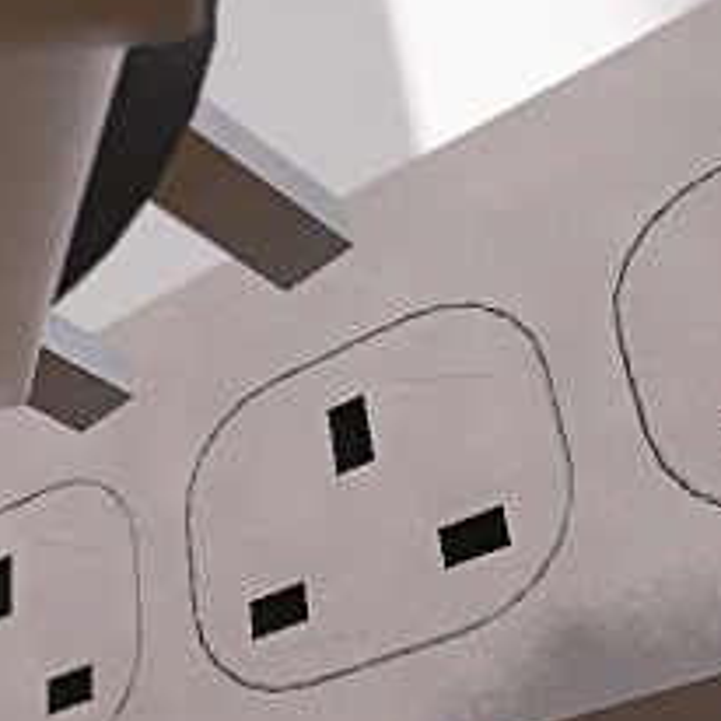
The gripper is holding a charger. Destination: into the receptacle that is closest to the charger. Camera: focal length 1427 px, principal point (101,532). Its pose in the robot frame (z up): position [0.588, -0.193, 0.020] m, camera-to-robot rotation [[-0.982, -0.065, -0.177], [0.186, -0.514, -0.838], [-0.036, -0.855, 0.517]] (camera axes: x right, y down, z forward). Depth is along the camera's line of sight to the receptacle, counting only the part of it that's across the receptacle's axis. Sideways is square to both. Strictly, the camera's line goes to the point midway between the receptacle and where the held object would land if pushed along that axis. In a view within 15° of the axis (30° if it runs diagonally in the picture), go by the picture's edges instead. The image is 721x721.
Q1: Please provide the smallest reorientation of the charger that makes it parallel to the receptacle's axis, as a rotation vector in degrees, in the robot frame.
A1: [0, 0, 8]

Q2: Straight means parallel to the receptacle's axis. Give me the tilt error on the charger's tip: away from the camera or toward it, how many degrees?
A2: Toward the camera, 5°

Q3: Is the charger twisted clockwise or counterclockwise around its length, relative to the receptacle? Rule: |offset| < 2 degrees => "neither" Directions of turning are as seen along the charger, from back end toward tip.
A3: neither

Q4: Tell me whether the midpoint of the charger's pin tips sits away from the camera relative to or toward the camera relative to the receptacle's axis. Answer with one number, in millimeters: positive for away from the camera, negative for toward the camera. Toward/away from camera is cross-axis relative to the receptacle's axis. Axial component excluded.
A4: -4.3

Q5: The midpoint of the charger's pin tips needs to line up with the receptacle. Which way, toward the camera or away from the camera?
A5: away

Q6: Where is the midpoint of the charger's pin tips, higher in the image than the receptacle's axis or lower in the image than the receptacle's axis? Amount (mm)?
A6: higher, 8.1 mm

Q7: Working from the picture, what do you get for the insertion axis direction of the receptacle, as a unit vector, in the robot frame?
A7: [-0.76, -0.65, 0.00]

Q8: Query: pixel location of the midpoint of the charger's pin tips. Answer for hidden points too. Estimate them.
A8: (199,238)

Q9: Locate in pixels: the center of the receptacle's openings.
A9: (359,494)

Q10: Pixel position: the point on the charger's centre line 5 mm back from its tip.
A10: (155,208)

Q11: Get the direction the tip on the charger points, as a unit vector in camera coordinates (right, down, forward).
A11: [0.73, 0.34, 0.59]

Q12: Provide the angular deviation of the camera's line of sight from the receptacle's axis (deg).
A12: 40 degrees

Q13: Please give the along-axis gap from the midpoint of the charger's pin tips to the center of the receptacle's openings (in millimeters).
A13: 41.2 mm

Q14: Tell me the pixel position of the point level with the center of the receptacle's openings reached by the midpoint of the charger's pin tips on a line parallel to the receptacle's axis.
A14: (439,455)

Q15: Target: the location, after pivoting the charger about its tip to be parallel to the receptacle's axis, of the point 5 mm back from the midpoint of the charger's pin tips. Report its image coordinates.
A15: (162,204)
